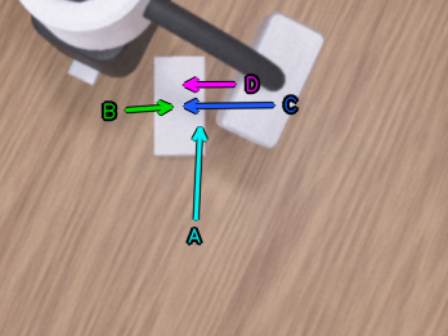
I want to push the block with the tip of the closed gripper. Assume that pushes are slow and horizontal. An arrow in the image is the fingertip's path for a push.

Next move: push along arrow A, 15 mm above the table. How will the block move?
It slides, and turns counterclockwise by about 15° (seen from above).

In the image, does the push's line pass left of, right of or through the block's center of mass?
Right of it

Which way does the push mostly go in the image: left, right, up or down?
up

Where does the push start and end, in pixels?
From (195, 218) to (200, 128)
